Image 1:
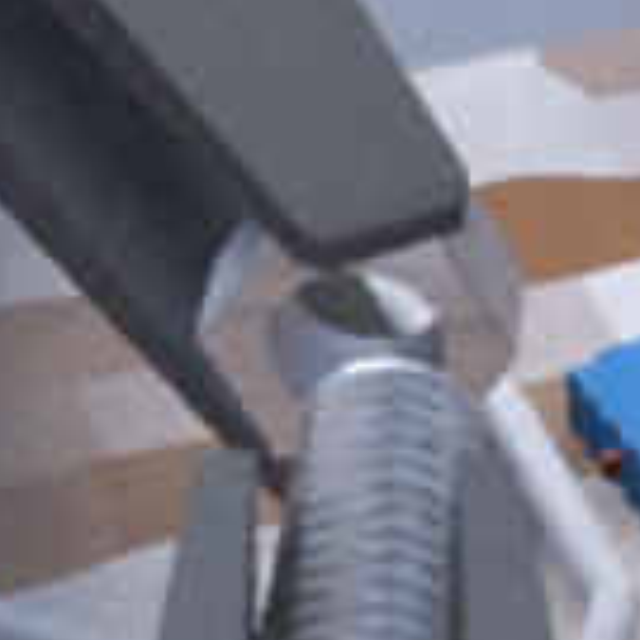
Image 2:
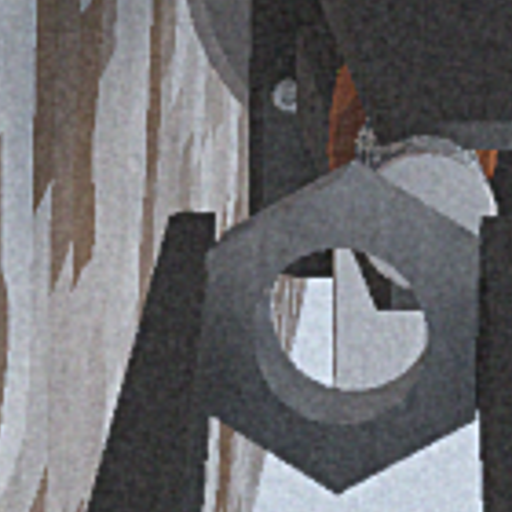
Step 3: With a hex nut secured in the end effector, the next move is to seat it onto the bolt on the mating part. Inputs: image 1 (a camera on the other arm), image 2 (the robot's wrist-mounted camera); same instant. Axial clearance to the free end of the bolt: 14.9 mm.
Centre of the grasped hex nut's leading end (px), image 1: (355, 348)
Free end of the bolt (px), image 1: (395, 430)
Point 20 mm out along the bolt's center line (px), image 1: (425, 235)
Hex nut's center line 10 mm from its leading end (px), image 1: (370, 268)
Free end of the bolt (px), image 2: (426, 220)
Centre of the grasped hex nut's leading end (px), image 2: (352, 307)
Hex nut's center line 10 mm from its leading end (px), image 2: (340, 335)
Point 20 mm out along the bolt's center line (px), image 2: (435, 263)
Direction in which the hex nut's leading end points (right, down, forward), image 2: [0.08, 0.04, 1.00]
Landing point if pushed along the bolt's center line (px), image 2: (352, 271)
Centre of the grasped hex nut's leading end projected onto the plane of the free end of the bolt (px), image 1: (328, 498)

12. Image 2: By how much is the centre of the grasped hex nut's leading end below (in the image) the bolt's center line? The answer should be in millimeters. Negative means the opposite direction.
4.2

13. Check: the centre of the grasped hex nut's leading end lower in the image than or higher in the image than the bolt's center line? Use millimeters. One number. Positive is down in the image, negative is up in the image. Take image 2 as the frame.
4.2

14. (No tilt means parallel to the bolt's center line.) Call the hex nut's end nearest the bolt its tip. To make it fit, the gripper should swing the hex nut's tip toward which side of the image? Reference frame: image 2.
Left

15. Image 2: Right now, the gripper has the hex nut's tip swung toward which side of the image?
Right
